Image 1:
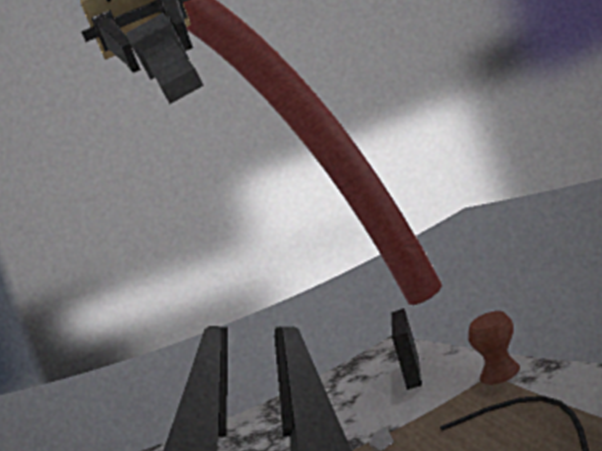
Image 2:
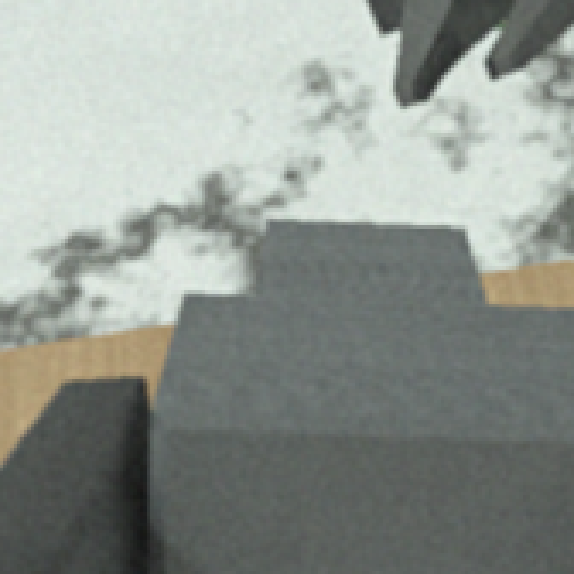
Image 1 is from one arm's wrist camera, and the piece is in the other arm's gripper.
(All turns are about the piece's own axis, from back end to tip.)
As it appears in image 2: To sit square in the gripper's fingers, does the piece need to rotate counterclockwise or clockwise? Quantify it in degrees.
counterclockwise, 7 degrees
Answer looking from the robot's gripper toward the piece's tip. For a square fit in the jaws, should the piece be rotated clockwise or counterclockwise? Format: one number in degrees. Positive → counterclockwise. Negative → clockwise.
7
